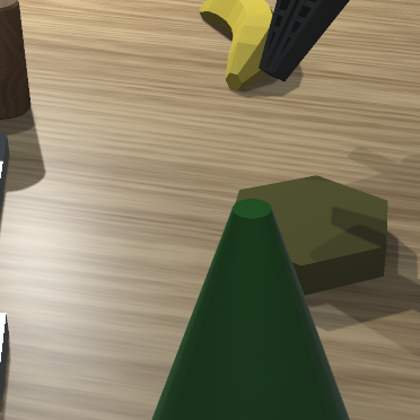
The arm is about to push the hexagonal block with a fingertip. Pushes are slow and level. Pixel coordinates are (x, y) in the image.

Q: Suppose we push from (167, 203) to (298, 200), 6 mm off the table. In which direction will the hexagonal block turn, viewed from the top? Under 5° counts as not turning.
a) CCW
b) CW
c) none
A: b
